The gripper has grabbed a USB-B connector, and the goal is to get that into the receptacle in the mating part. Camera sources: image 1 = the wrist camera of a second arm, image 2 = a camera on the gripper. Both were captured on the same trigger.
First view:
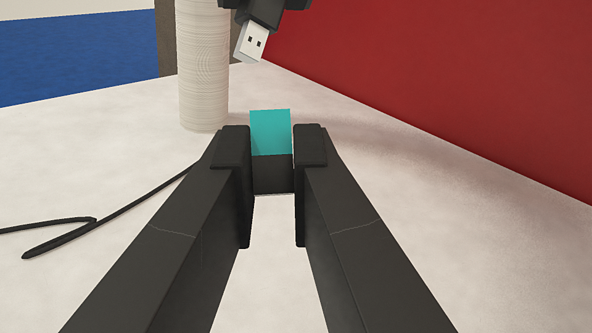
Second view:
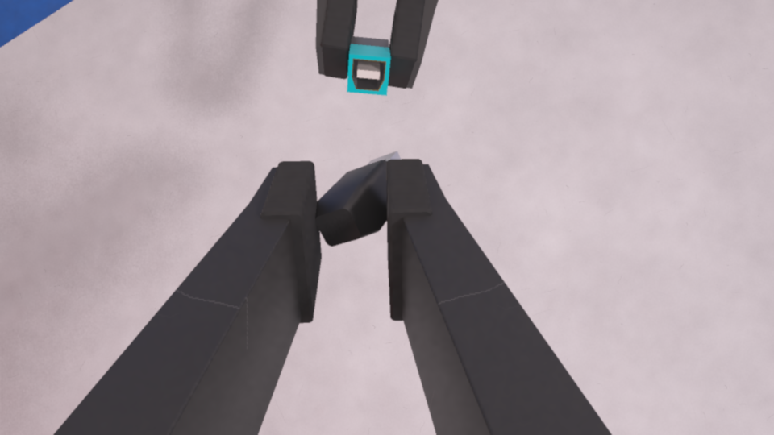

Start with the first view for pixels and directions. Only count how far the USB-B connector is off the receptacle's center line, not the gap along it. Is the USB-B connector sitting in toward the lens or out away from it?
out
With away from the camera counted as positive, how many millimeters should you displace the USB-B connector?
-17.6 mm
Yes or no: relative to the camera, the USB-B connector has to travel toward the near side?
Yes
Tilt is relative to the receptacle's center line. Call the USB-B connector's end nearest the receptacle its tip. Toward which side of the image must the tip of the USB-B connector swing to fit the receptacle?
Right
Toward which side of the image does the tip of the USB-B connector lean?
Left
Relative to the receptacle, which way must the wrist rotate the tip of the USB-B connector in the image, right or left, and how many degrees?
Right, 20 degrees
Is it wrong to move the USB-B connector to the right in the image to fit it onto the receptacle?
No
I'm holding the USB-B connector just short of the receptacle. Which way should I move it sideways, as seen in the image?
Right.
